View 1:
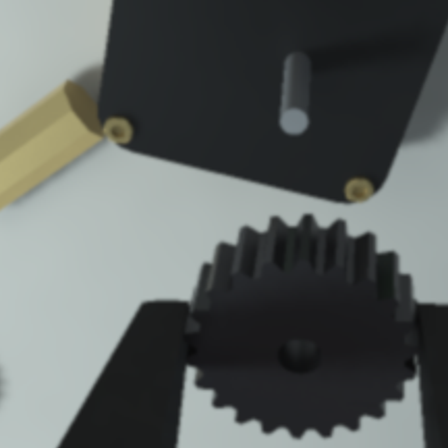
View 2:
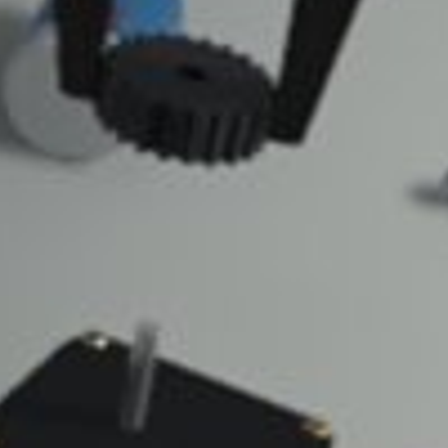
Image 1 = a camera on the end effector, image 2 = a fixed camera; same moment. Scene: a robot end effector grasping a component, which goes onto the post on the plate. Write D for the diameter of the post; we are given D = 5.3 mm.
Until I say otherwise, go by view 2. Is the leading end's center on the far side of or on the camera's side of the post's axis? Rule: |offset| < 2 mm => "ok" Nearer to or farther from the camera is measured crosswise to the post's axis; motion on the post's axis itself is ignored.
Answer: Far side

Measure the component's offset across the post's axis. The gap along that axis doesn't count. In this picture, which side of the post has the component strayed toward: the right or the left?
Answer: It has strayed toward the left.
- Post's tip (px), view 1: (294, 121)
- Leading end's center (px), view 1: (304, 309)
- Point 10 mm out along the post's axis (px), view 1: (292, 147)
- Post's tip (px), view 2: (149, 326)
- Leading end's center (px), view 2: (179, 123)
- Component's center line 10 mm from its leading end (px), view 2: (188, 82)
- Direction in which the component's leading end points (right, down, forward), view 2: [-0.19, 0.86, 0.48]
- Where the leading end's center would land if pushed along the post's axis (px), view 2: (144, 298)
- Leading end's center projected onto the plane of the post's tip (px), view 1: (309, 174)
